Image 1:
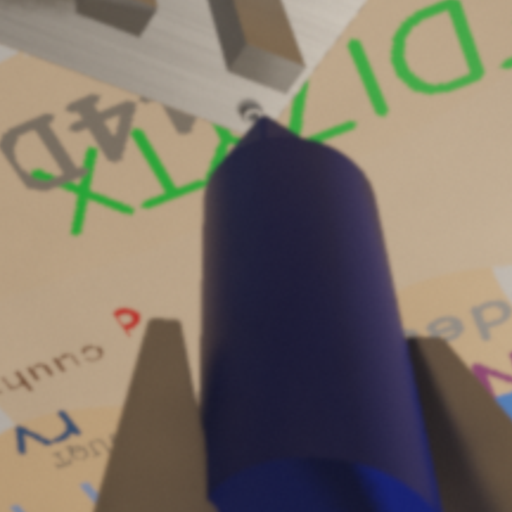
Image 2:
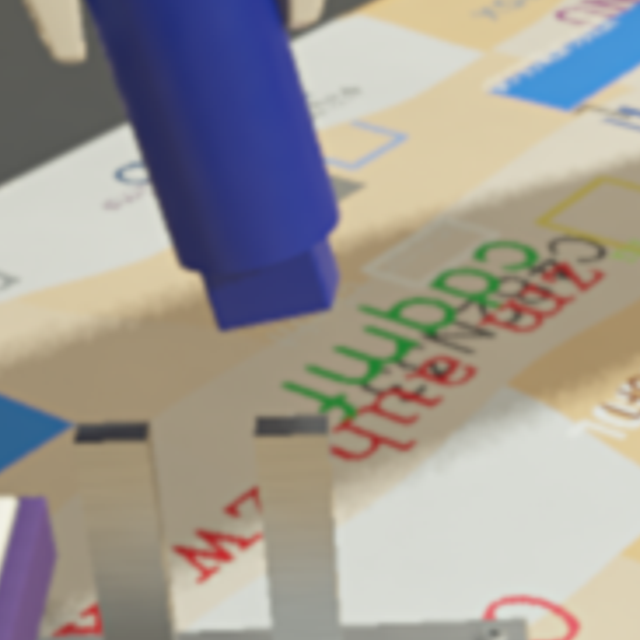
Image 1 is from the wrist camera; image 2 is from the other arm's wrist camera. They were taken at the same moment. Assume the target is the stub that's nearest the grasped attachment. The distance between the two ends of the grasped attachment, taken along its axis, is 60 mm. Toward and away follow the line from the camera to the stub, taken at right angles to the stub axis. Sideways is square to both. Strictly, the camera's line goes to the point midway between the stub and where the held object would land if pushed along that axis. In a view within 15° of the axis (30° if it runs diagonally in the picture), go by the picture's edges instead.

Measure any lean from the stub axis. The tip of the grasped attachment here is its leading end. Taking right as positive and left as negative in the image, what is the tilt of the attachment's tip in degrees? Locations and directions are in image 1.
6°
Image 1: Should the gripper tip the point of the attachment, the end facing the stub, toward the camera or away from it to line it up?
Toward the camera
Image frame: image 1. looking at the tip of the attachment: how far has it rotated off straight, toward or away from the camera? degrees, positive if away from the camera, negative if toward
+12°
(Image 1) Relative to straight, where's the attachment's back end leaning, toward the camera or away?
It's leaning toward the camera.
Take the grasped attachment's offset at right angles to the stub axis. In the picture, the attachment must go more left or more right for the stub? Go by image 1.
More right
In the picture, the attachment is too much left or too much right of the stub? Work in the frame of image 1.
Too much left
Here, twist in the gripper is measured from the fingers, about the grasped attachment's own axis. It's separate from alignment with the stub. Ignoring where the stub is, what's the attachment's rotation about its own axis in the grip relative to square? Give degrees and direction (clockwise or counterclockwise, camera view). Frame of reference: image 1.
25° clockwise
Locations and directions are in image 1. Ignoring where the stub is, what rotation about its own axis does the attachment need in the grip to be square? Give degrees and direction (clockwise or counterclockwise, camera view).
25° counterclockwise
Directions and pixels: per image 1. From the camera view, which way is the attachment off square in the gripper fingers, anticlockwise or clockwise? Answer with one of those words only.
clockwise
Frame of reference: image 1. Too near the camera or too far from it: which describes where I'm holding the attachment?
Too far from it.
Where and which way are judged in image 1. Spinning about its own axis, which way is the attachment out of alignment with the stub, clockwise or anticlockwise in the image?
It's out clockwise.
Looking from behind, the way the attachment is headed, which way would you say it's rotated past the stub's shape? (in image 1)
Clockwise.
